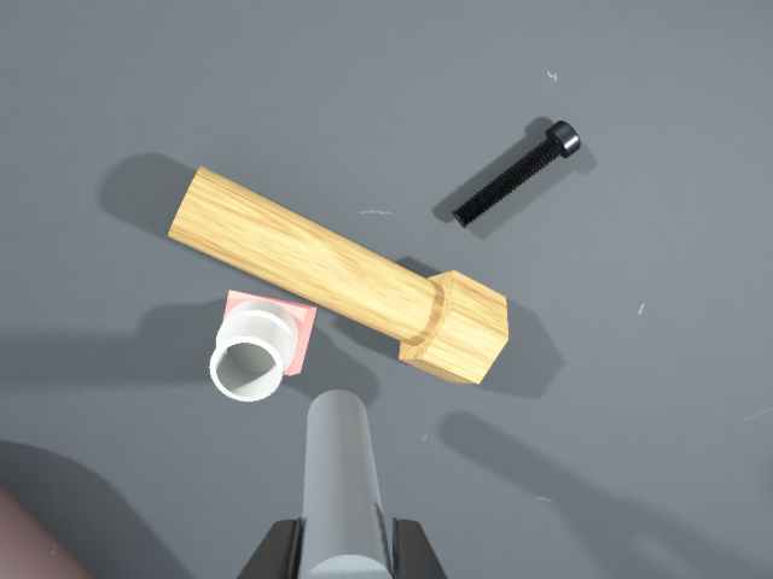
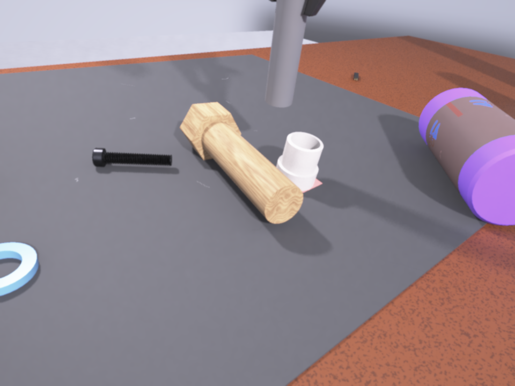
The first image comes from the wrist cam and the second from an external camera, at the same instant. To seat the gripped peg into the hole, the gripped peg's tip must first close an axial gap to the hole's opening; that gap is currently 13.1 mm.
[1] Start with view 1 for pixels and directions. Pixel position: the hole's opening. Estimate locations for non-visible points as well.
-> (246, 370)
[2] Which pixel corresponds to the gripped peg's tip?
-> (337, 416)
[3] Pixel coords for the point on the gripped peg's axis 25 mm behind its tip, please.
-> (339, 459)
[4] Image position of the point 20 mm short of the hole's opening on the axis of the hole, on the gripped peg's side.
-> (234, 401)
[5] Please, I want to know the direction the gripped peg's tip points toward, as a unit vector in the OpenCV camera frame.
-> [-0.11, -0.27, 0.96]
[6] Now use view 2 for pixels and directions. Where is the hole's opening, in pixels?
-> (305, 141)
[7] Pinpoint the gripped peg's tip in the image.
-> (278, 100)
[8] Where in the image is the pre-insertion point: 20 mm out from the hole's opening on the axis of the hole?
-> (314, 112)
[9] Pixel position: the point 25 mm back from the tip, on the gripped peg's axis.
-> (283, 63)
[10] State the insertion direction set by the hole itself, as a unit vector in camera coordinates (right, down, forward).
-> [-0.18, 0.77, 0.61]
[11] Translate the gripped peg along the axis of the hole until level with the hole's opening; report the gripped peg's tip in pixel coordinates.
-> (274, 118)
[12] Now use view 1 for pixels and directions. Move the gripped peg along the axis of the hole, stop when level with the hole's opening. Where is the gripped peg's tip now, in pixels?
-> (338, 395)
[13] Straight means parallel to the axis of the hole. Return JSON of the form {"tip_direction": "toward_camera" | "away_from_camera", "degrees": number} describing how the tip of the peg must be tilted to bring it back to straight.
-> {"tip_direction": "toward_camera", "degrees": 4.9}
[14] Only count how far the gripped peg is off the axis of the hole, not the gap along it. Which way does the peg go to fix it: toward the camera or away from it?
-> Toward the camera, 3.1 mm.
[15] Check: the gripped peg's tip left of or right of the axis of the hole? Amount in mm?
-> 30.9 mm right
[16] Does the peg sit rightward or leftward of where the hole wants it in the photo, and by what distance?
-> Rightward, 30.9 mm
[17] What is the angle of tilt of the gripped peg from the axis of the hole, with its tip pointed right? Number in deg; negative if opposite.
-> -2.0
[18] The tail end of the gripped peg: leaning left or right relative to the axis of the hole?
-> Right
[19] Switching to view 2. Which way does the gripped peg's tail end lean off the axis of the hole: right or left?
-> Left
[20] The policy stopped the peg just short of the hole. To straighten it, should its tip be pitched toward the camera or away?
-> Its tip should be pitched toward the camera.
